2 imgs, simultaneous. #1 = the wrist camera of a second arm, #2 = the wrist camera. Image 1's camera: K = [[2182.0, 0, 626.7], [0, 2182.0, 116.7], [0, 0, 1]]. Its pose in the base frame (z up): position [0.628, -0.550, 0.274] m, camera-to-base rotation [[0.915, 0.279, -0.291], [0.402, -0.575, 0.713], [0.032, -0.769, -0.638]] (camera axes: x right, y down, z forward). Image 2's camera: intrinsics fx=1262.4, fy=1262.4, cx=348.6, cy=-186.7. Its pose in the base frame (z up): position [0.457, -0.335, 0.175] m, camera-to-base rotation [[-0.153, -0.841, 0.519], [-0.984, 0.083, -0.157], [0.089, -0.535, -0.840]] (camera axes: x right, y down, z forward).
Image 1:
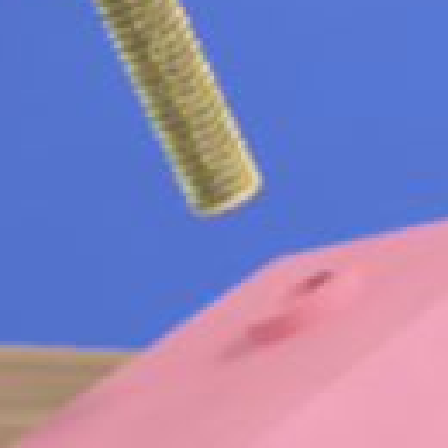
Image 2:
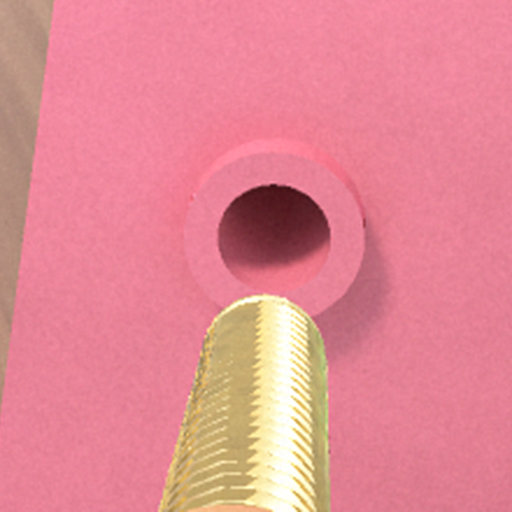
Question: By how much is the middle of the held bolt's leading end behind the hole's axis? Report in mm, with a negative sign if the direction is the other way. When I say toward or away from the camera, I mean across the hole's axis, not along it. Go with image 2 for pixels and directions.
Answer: 3.0

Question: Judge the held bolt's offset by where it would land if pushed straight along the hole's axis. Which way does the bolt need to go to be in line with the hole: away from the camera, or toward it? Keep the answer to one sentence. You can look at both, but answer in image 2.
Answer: It needs to go toward the camera.

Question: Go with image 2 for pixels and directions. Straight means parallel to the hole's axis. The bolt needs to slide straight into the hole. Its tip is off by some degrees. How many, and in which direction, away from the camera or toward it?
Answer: 12 degrees, away from the camera.
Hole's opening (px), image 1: (297, 292)
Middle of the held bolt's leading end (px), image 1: (227, 196)
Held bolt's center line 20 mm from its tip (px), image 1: (174, 82)
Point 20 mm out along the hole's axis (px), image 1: (233, 181)
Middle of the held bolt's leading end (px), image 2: (263, 356)
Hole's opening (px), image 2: (274, 238)
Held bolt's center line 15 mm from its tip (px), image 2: (256, 420)
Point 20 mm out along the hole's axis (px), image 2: (258, 336)
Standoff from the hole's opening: 18.1 mm
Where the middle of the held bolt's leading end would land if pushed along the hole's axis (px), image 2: (276, 265)
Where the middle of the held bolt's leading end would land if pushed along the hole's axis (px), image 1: (285, 296)
